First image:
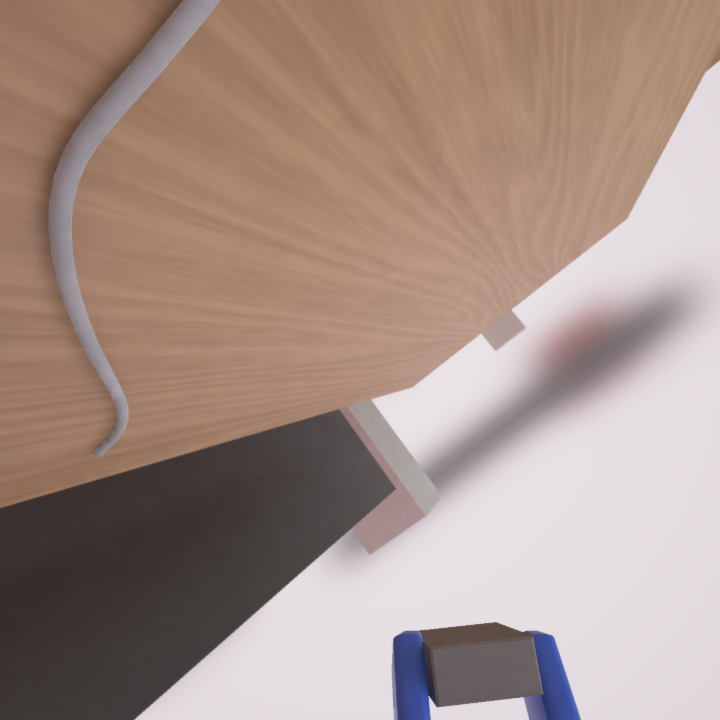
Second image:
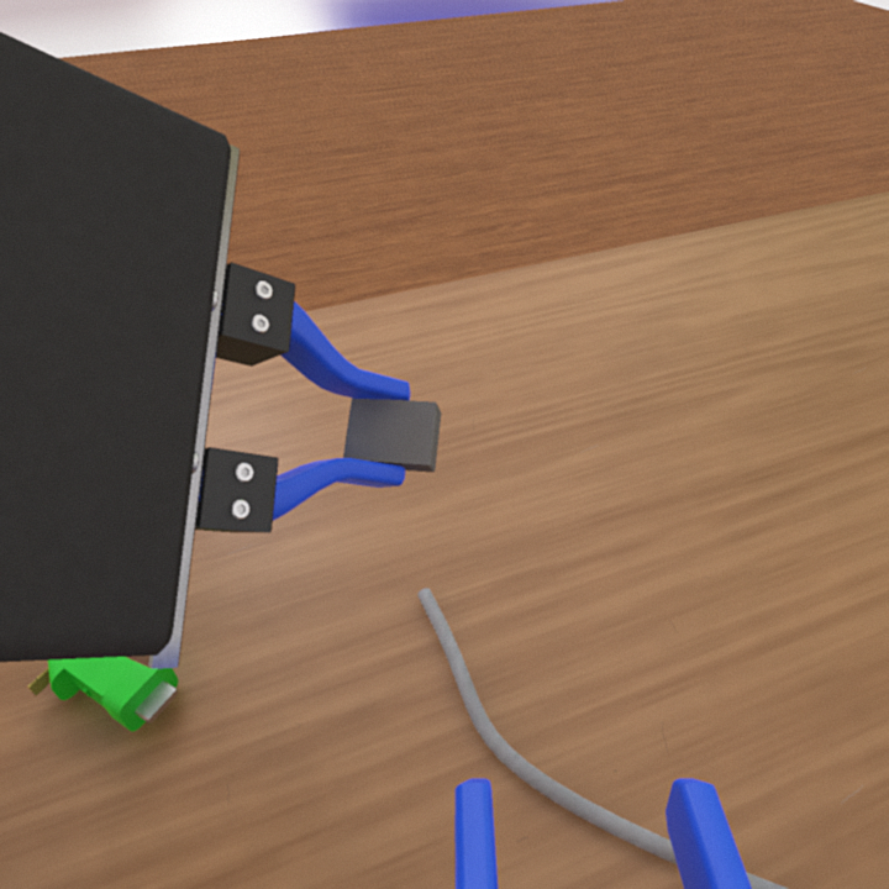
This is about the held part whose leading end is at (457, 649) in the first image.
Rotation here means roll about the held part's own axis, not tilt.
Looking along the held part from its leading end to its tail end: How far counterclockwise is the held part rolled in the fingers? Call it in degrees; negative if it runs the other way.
-5
